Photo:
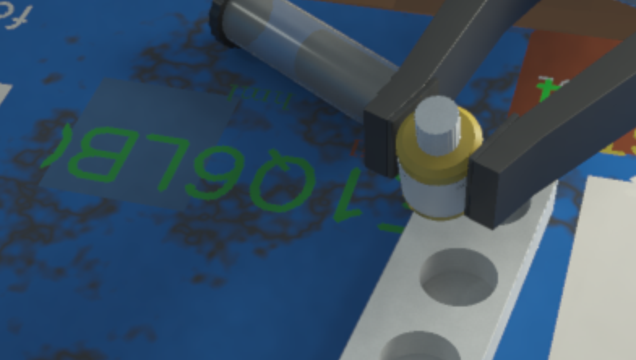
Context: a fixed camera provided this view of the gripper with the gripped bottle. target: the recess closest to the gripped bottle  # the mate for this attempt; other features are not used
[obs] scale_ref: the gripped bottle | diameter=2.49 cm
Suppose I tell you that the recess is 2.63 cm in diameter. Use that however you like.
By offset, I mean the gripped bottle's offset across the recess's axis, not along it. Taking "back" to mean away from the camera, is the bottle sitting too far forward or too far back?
too far back
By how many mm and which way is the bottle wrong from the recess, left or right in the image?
7 mm left
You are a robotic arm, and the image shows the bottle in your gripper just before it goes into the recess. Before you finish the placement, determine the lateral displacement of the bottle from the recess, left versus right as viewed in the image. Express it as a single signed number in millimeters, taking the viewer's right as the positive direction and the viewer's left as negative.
-7 mm
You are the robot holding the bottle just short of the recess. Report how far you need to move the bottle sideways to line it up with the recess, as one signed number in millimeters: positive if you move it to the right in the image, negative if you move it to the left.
+7 mm
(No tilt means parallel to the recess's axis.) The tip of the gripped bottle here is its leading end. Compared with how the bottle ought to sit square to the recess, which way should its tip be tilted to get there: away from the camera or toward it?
Toward it
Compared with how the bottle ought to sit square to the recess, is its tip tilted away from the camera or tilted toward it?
Away from the camera
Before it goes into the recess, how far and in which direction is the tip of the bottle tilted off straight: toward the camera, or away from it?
18° away from the camera
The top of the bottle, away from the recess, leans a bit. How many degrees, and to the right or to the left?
3° to the left
